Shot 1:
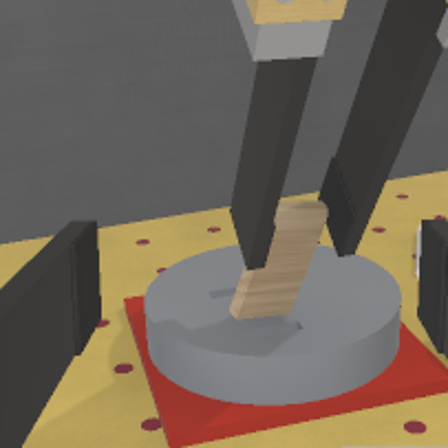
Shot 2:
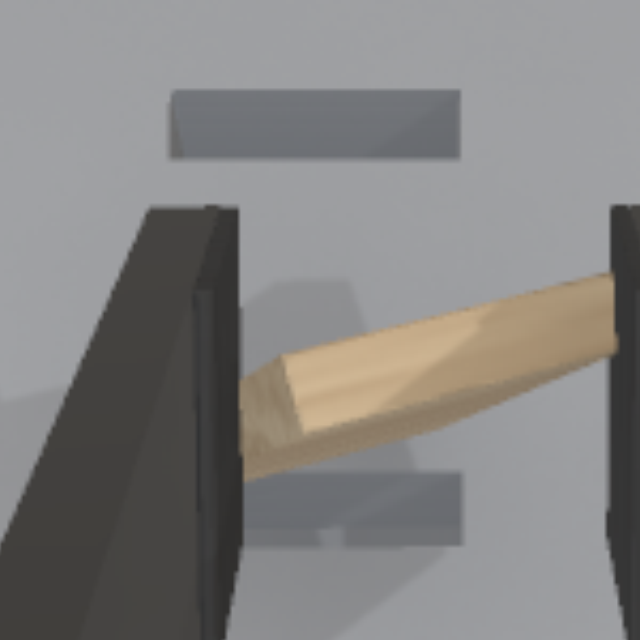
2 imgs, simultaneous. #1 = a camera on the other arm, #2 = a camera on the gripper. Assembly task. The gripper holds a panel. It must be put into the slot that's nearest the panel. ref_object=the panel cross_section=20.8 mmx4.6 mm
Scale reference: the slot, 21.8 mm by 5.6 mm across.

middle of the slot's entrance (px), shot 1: (267, 330)
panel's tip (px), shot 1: (259, 312)
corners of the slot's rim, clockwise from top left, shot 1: (230, 332), (297, 320), (303, 329), (235, 340)
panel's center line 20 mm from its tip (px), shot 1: (280, 258)
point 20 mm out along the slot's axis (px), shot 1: (265, 271)
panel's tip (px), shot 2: (294, 434)
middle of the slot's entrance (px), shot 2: (309, 509)
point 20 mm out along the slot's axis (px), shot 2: (297, 425)
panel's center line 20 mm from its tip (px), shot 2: (373, 395)
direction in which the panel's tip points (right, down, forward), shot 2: [-0.32, 0.20, 0.93]
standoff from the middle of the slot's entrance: 4.2 mm
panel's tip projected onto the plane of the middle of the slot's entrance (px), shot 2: (297, 451)
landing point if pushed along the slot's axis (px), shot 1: (260, 324)
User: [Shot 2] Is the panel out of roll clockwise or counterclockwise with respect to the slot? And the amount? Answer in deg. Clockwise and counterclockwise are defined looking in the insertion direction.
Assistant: 18° counterclockwise
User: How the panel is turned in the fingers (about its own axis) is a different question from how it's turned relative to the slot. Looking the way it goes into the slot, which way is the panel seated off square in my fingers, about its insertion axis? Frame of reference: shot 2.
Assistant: Counterclockwise
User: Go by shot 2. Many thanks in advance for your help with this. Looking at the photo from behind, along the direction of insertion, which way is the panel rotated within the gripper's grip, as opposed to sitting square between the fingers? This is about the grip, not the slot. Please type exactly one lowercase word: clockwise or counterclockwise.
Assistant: counterclockwise
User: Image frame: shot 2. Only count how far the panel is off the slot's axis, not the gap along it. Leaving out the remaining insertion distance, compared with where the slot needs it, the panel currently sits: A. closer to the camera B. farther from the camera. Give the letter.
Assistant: B
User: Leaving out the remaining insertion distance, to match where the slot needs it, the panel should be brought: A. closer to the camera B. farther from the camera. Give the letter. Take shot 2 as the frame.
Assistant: A
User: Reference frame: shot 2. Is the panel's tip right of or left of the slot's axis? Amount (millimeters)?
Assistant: 0.2 mm left
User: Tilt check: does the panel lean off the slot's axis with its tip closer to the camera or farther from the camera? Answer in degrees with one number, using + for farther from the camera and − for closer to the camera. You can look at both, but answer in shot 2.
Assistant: 12
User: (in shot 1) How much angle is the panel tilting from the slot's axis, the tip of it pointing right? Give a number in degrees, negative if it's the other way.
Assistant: -19
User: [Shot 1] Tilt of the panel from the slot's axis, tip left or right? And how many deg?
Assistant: 19° left
